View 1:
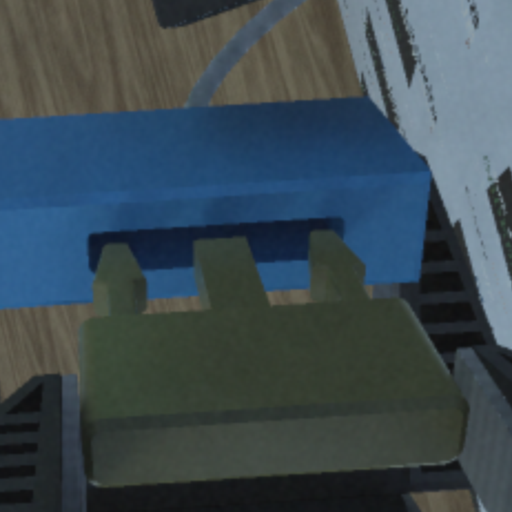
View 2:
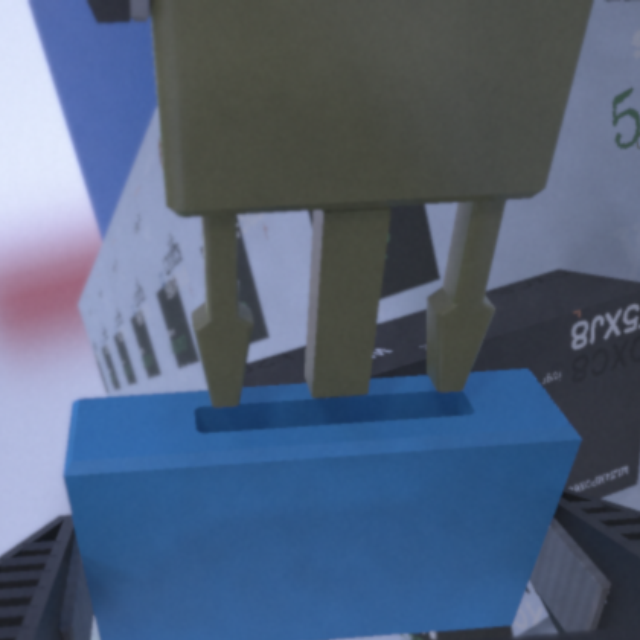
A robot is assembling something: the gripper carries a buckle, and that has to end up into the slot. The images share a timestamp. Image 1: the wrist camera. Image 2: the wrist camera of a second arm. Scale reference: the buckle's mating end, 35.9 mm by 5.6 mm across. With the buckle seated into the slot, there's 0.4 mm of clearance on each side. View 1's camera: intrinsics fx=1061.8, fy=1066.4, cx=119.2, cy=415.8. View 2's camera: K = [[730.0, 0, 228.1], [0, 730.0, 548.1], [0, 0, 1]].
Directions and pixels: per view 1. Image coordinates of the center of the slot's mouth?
(216, 245)

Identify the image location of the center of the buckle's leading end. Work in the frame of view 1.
(219, 255)

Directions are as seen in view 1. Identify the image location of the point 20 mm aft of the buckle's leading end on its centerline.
(239, 322)

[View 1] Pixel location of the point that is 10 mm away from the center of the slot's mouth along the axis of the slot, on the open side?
(225, 275)

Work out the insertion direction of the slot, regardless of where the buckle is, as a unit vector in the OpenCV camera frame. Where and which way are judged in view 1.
[-0.05, -0.54, 0.84]

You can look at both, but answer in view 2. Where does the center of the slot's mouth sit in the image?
(333, 410)

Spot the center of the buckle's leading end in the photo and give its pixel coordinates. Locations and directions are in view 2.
(335, 387)

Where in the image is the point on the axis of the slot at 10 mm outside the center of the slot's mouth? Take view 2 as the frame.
(339, 341)

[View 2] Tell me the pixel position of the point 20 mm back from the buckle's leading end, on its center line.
(349, 228)

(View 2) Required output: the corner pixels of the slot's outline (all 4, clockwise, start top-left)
(193, 407), (461, 389), (477, 414), (196, 433)

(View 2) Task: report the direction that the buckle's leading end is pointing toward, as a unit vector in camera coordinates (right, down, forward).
[0.02, 0.73, 0.69]

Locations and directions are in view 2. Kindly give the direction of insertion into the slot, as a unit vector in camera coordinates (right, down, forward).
[0.02, 0.73, 0.69]

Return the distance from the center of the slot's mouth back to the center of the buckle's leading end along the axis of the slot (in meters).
0.0035 m

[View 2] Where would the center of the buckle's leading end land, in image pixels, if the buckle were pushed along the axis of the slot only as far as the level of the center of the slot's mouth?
(333, 410)

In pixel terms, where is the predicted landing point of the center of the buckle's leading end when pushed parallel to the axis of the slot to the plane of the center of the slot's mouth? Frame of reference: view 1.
(216, 245)

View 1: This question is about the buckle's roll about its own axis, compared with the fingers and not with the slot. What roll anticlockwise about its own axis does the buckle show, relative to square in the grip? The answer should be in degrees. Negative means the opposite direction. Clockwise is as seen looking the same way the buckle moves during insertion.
0

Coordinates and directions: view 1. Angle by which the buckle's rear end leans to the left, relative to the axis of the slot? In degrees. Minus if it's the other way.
0
